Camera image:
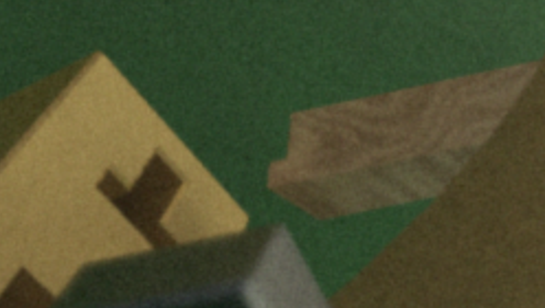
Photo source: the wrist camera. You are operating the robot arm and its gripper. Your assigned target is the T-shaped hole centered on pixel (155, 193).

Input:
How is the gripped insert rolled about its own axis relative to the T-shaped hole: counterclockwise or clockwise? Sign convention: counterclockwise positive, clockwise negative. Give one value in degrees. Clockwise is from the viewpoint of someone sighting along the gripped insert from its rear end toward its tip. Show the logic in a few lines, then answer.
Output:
Across its tip, its midline runs from (292, 202) to (299, 123)
Matched to the T-shaped hole, that would run from (280, 188) to (311, 138)
So it's rolled about 31° counterclockwise
So: 31

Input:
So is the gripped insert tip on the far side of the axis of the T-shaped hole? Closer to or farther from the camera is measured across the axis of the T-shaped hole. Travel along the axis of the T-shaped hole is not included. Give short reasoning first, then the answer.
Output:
Tip at (296, 162), T-shaped hole at (155, 193)
Gap along the axis ≈ 12.5 mm
Pushed straight in, it lands at (228, 195)
Its miss has a component of 63.0 px to the far side
Scale that way ≈ 4.13 px/mm
Offset = 63.0 / 4.13 = 15.3 mm
So: Yes

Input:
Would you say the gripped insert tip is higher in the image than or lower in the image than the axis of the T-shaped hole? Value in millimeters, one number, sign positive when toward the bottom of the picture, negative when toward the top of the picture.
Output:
5.1

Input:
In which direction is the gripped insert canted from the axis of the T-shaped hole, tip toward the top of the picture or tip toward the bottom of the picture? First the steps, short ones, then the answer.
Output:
Tip at (296, 162)
30 mm back along its center line: (477, 124)
If it were straight, that would be at (462, 81)
The difference has a component of 45.3 px toward the bottom of the picture
At about 6.49 px/mm, that's 45.3 / 6.49 = 7.0 mm
Its rear end leans asin(7.0 / 30) = 13° that way, so its tip points toward the top of the picture
So: Up

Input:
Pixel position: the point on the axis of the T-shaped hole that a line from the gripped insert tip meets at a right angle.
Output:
(228, 157)
